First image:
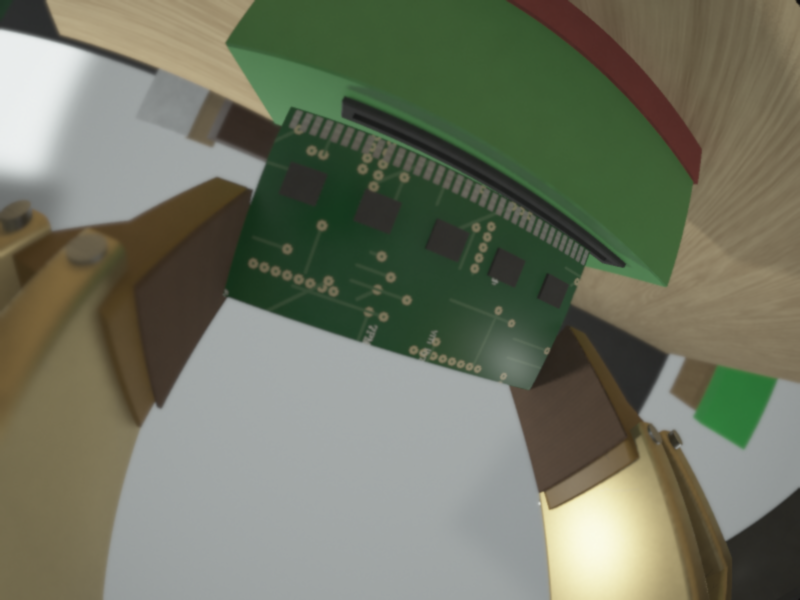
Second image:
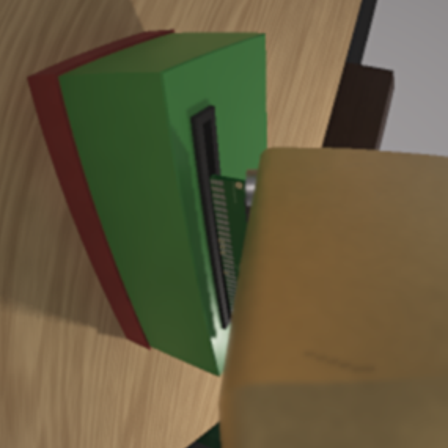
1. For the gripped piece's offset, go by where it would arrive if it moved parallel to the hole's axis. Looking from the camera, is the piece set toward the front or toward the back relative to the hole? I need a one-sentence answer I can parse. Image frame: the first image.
It is set toward the front.
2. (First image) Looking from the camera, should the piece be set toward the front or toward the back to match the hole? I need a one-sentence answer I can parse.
It should be set toward the back.
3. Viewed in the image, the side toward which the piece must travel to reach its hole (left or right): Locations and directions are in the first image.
Right
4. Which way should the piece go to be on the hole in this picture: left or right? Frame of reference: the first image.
right
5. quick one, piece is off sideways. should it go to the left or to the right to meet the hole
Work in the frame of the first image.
to the right
